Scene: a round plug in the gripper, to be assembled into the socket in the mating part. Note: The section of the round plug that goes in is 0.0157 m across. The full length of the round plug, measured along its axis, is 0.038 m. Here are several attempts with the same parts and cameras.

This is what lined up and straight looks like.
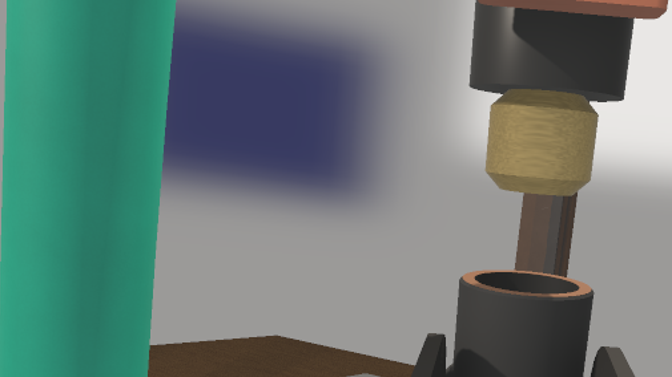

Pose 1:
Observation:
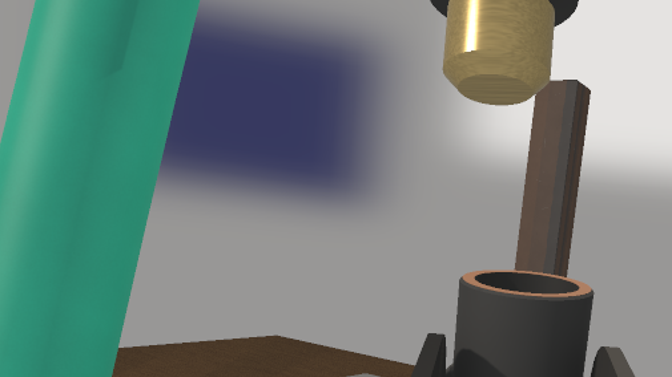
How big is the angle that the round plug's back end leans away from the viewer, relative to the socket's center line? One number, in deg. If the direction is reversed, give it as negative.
18.4
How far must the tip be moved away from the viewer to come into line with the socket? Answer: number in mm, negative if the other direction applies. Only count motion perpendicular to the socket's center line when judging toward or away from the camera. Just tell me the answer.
-0.5
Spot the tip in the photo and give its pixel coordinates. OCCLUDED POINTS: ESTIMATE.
(495, 90)
